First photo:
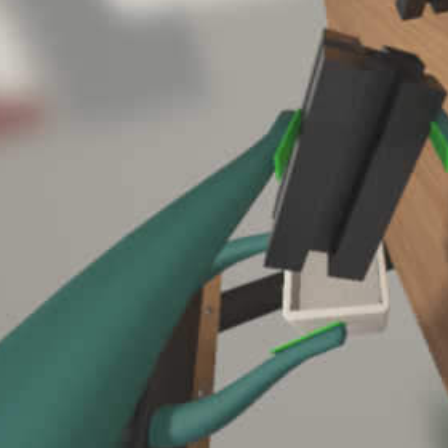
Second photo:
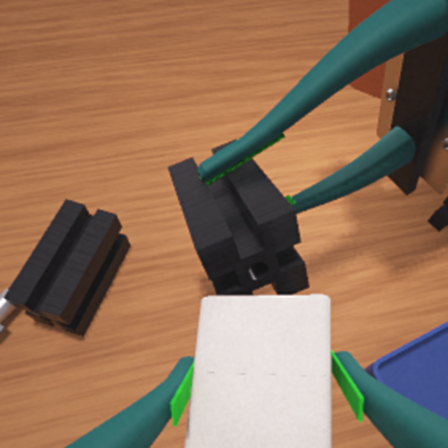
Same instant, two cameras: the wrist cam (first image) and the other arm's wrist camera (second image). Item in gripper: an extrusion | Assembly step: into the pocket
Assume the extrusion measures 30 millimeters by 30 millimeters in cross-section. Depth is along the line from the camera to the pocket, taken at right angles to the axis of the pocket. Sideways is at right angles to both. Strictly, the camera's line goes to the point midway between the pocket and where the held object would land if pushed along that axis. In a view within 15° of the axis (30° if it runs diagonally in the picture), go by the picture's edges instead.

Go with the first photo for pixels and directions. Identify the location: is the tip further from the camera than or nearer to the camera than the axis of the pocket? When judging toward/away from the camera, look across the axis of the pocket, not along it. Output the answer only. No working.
Further
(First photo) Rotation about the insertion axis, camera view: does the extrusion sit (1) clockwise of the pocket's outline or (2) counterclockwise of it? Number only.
1
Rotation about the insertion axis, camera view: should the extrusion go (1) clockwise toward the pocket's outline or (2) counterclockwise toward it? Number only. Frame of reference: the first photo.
2
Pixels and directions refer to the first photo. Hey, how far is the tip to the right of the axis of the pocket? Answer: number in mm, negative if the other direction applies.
-3.8
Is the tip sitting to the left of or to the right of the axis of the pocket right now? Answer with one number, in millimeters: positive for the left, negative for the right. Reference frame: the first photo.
3.8
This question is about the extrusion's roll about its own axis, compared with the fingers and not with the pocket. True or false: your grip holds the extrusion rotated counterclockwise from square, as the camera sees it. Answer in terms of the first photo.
True
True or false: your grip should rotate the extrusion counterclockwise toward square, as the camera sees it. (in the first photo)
False
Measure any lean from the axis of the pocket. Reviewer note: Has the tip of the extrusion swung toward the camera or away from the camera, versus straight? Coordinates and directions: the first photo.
The tip has swung 18° toward the camera.
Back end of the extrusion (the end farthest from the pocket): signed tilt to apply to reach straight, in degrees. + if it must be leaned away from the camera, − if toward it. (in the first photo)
-18°
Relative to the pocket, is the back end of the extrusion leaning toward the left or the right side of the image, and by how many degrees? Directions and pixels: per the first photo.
Toward the right side, 28 degrees
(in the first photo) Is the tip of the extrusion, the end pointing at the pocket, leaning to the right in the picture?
No
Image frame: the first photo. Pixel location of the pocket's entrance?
[334, 258]
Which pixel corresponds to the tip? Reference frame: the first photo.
[315, 235]
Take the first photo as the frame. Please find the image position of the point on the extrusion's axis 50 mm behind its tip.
[361, 103]
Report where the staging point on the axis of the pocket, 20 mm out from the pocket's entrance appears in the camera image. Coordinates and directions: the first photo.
[329, 239]
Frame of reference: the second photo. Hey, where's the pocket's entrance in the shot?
[270, 318]
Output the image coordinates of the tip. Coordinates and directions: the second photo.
[258, 271]
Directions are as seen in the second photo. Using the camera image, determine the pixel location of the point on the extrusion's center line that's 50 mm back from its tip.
[221, 201]
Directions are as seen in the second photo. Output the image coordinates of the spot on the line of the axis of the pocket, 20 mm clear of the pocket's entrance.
[273, 261]
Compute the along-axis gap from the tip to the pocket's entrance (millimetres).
13.7 mm
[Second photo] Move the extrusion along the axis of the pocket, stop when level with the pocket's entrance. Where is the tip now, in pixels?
[256, 312]
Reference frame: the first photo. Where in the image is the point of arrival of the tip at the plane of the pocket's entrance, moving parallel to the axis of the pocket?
[320, 248]
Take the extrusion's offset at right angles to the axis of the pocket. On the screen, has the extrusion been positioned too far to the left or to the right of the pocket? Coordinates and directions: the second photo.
It has been positioned too far to the left.
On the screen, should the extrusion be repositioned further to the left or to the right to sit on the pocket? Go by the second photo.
It should be repositioned further to the right.
